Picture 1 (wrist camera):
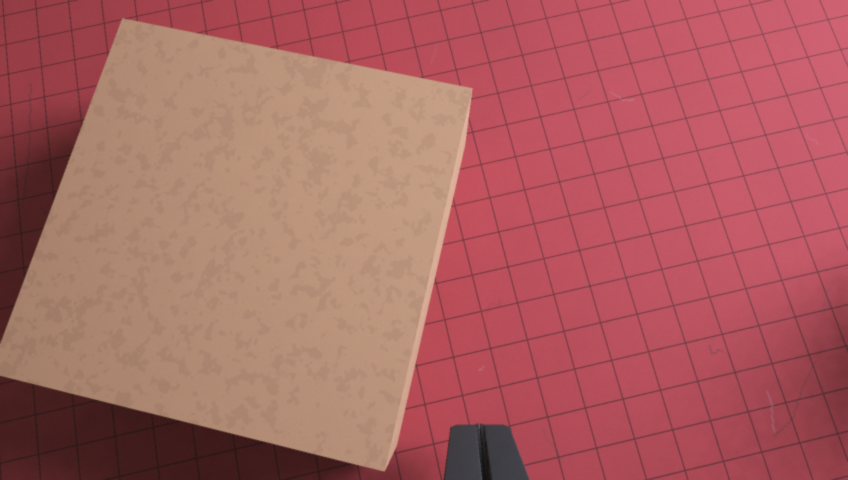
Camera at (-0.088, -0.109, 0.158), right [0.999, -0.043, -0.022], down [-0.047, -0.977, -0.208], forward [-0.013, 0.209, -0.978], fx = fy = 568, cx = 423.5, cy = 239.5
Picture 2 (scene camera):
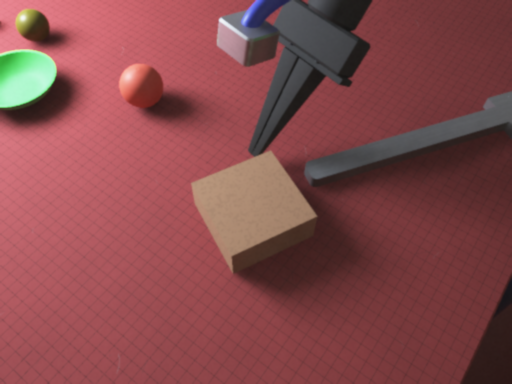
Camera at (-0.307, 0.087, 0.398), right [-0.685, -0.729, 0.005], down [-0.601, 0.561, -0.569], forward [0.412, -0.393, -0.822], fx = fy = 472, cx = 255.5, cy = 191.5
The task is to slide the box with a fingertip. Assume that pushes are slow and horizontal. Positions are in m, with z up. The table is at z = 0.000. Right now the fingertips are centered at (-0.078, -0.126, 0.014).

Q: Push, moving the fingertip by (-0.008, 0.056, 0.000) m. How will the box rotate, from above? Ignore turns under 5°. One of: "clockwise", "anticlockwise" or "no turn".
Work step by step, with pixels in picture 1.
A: The push goes from (479, 429) to (434, 206).
In picture 1, it goes mostly up.
The center of mass is at (265, 240). Projected to the push's height, it's at (269, 244).
The push's line passes right of the center of mass.
Pushing up, right of the center of mass, turns it counterclockwise.
Answer: anticlockwise

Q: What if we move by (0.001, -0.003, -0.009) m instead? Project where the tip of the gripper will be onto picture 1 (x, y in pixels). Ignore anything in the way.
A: (482, 436)
